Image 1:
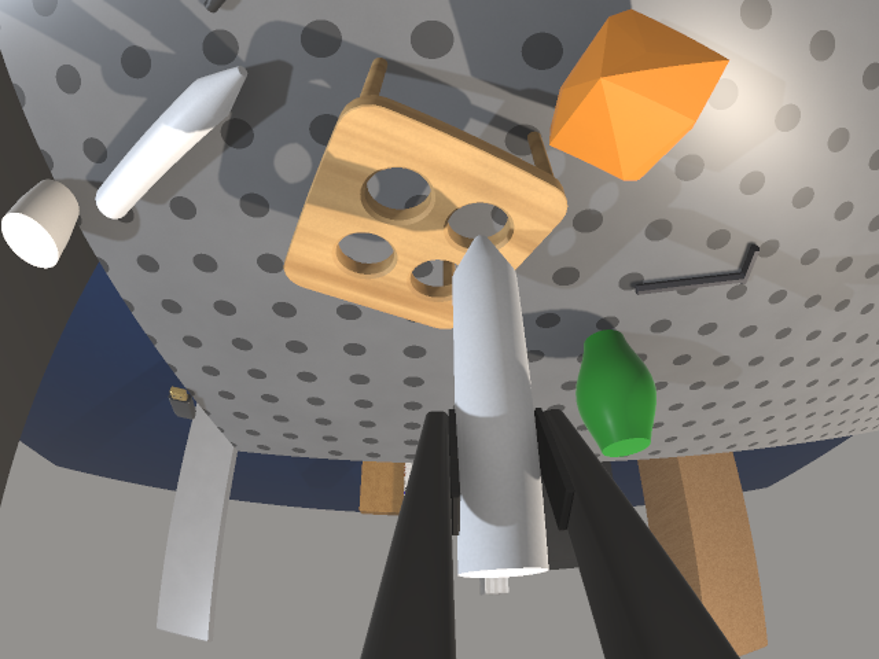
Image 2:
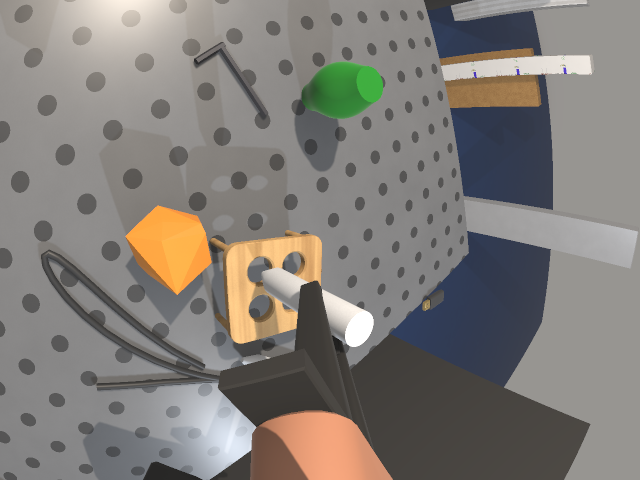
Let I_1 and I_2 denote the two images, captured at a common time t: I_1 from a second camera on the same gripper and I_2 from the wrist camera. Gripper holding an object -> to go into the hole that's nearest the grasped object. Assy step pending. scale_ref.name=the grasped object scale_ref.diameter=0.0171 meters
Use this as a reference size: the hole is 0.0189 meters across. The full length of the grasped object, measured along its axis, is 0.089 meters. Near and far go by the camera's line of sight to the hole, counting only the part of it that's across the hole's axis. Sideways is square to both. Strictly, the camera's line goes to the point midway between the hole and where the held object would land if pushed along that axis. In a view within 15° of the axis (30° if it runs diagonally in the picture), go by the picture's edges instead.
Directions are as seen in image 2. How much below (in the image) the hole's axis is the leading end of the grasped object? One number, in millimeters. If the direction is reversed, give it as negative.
0.6
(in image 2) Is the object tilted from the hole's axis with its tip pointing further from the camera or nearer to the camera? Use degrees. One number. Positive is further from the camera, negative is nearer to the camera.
0
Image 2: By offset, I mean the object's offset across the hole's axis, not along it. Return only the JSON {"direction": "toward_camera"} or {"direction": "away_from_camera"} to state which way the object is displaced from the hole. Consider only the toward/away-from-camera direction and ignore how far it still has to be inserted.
{"direction": "toward_camera"}
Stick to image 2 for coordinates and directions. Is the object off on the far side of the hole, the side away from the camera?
No
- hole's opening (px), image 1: (478, 229)
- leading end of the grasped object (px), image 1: (481, 240)
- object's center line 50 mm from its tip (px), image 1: (493, 395)
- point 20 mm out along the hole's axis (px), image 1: (482, 278)
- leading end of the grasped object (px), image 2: (263, 274)
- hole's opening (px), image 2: (261, 271)
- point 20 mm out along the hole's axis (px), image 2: (276, 280)
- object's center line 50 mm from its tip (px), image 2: (308, 300)
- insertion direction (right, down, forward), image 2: [-0.62, -0.20, 0.76]
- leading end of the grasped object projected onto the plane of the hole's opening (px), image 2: (259, 271)
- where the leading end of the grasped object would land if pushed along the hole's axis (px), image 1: (480, 227)
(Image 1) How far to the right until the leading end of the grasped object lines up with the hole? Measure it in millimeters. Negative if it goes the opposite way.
-0.4
